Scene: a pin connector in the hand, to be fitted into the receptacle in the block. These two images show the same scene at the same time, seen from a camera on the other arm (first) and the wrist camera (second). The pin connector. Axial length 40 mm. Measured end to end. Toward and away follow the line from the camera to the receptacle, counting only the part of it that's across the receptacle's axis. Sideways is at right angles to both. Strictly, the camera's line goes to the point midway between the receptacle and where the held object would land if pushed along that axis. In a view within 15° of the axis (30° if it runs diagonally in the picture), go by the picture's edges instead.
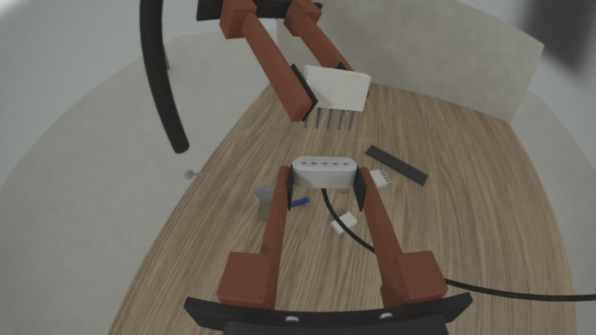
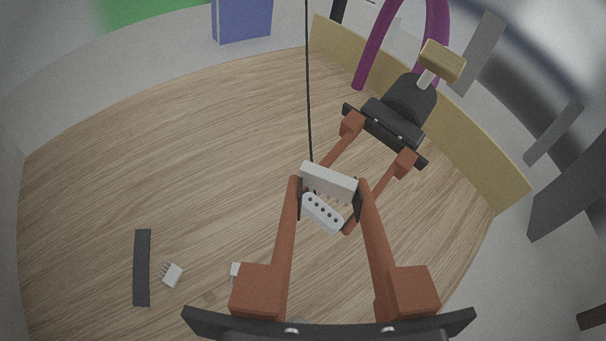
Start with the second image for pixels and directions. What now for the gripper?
Tilt the pin connector's rear end 8° right and 2° to the near side, pivoting on its leading end. Twist it 14° clockwise, as seen from its rear end. Shift the pin connector 1 mm left and 3 mm to the near side. Then push it straight in.
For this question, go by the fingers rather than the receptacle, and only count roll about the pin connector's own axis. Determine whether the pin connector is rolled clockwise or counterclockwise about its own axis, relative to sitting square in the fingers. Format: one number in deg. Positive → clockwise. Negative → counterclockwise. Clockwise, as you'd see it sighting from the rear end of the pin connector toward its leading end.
24
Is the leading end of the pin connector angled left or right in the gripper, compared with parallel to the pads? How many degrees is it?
right, 5°
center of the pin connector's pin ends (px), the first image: [327, 128]
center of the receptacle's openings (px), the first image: [324, 162]
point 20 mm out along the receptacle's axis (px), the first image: [326, 139]
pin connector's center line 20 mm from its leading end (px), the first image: [333, 100]
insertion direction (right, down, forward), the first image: [0.01, 0.83, 0.56]
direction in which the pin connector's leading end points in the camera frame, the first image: [-0.13, 0.82, 0.55]
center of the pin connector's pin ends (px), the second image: [328, 197]
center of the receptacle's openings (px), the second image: [322, 209]
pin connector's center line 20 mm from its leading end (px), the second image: [328, 187]
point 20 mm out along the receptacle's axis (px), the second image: [325, 203]
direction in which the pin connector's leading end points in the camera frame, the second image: [0.09, 0.50, 0.86]
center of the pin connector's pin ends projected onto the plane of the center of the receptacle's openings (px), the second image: [324, 207]
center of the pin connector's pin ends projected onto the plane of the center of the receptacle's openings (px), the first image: [325, 164]
